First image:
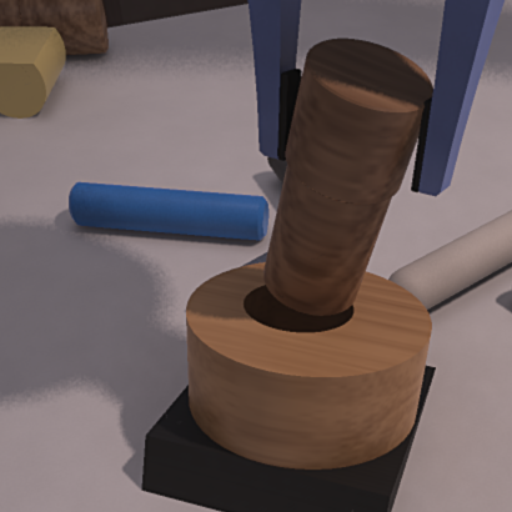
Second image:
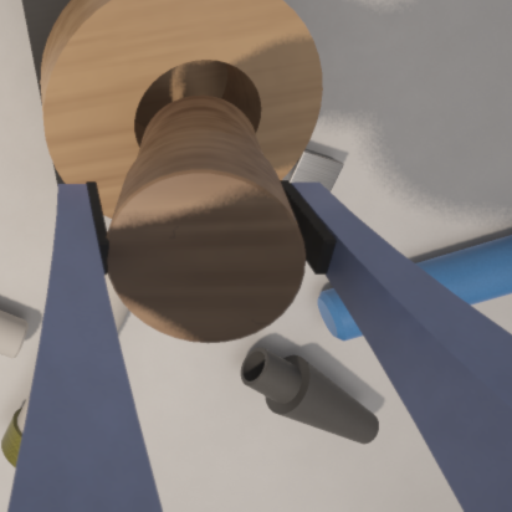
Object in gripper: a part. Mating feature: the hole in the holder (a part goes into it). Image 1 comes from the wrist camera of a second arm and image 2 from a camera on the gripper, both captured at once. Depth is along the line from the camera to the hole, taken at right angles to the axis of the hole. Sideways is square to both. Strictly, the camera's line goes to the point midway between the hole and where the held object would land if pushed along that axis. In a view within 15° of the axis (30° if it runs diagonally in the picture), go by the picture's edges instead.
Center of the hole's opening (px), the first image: (298,305)
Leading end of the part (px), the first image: (309,286)
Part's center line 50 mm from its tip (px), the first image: (349,147)
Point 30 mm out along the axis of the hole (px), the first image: (304,214)
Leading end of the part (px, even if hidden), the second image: (197,148)
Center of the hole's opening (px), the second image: (197,120)
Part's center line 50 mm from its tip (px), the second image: (199,215)
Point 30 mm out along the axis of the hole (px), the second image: (229,170)
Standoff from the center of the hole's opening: 4.3 mm
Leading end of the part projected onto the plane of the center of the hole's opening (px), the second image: (194,141)
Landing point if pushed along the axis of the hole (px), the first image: (308,298)
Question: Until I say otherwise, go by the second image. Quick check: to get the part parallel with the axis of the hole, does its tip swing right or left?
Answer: Left
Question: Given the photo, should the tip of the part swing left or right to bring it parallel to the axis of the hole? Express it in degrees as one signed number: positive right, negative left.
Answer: -7.2
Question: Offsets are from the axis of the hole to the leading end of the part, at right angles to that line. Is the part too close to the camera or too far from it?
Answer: Too far
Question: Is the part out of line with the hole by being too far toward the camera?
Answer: No
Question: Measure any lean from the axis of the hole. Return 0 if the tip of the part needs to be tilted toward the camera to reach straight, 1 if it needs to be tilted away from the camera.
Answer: 0
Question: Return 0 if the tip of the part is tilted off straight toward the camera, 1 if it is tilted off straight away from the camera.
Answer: 1
